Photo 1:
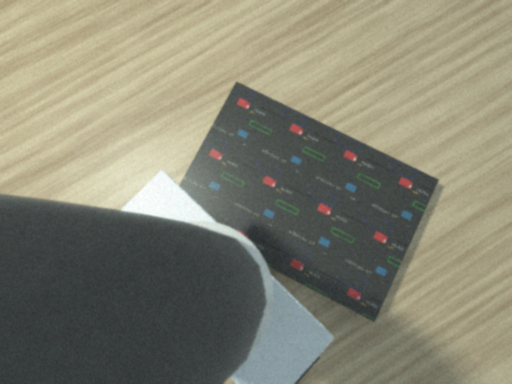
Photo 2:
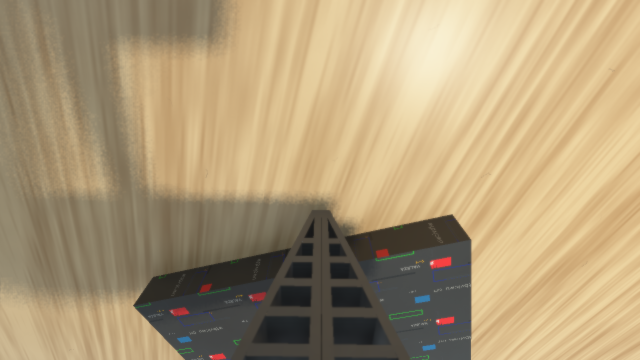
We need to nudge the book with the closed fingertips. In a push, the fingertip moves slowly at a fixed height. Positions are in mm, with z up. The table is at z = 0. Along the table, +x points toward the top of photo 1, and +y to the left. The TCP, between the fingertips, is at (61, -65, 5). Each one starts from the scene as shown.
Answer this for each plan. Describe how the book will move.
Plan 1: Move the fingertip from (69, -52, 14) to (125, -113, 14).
It slides, and turns clockwise by about 15° (seen from above).
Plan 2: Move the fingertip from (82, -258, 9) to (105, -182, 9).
It slides along with almost no turn.
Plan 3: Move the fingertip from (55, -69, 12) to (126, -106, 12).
It slides, and turns clockwise by about 20° (seen from above).
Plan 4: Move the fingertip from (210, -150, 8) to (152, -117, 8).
It slides, and turns counterclockwise by about 10° (seen from above).
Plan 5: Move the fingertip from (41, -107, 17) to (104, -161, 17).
It slides, and turns counterclockwise by about 30° (seen from above).
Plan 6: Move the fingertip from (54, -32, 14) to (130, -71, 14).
It slides, and turns clockwise by about 20° (seen from above).
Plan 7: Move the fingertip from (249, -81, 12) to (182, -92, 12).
It slides, and turns counterclockwise by about 15° (seen from above).
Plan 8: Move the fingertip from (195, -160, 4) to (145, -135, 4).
It slides along with almost no turn.
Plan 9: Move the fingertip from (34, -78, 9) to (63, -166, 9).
It slides, and turns counterclockwise by about 20° (seen from above).
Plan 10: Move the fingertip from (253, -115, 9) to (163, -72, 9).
It slides, and turns counterclockwise by about 25° (seen from above).
